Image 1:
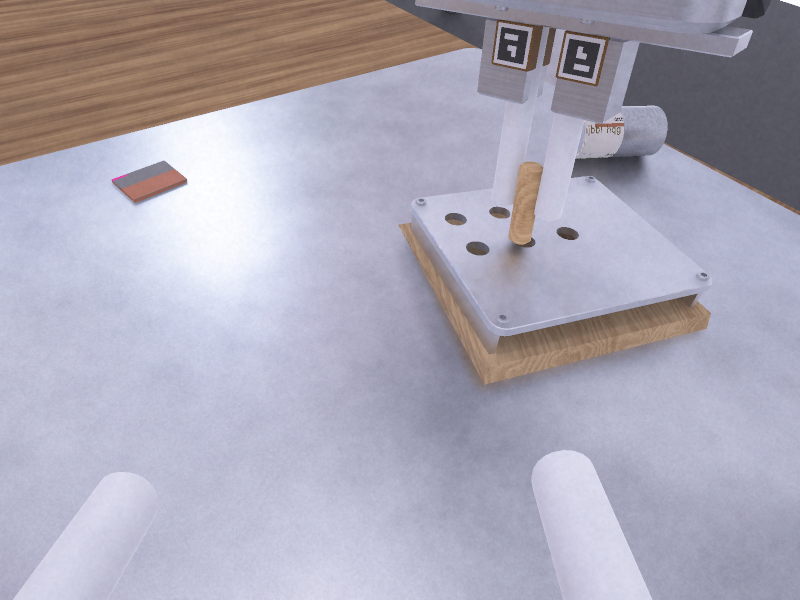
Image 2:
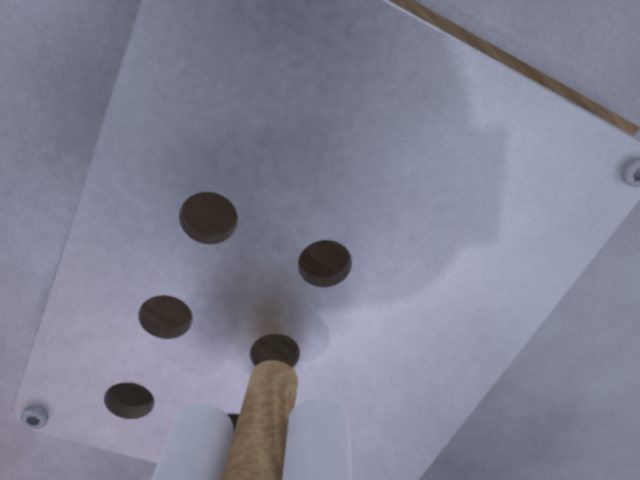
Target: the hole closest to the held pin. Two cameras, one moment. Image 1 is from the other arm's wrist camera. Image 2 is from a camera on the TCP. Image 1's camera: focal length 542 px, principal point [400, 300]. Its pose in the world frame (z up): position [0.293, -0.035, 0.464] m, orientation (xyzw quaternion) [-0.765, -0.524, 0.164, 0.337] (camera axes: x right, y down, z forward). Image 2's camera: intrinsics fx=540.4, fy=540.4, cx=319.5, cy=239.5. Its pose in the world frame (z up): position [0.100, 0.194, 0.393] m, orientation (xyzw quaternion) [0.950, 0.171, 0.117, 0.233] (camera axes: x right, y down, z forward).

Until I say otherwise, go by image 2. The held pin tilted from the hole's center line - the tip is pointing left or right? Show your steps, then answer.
Tip at [274, 376]
20 mm back along its center line: [261, 441]
If it were straight, that would be at [275, 446]
The difference has a component of 13.7 px left
At about 5.18 px/mm, that's 13.7 / 5.18 = 2.6 mm
Its rear end leans asin(2.6 / 20) = 7° that way, so its tip points right
So: right
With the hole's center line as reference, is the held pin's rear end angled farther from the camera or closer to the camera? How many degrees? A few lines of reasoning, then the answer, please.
If it were straight, the held pin would be seen about 41° from end-on
It's seen about 38° from end-on
Its rear end leans 41 - 38 = 3° closer to the camera, so its tip points farther from the camera
So: 3° closer
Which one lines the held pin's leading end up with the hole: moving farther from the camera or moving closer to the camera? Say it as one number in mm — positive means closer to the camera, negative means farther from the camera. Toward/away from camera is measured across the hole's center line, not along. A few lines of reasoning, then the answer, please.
Image 2: tip at [274, 376], hole at [275, 354]
Image 1: tip at [519, 240], hole at [523, 240]
Let g be the gap along the axis, d the offset away from image 2's camera, and s the offset to the right in image 2
s ≈ 0.0 mm
In image 2 it looks 5.0 mm out along the axis: 0.63 g + 0.78 d = 5.0
In image 1 it looks -0.5 mm out along the axis: 0.83 g - 0.49 d - 0.26 s = -0.5
Solving: g = 2.2 mm, d = 4.7 mm
So: +4.7
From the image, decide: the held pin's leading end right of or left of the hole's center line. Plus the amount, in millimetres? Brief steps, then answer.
Tip at [274, 376], hole at [275, 354]
Gap along the axis ≈ 2.2 mm
Pushed straight in, it lands at [274, 370]
Its miss has a component of 0.2 px left
Scale that way ≈ 4.39 px/mm
Offset = 0.2 / 4.39 = 0.0 mm
So: 0.0 mm
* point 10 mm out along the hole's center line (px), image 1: [528, 223]
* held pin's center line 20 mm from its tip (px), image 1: [525, 202]
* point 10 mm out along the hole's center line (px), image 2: [275, 384]
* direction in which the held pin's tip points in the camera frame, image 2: [0.06, -0.39, 0.92]
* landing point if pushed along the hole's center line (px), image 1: [518, 244]
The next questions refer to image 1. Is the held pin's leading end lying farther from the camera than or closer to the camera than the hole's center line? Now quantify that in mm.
4.2 mm closer
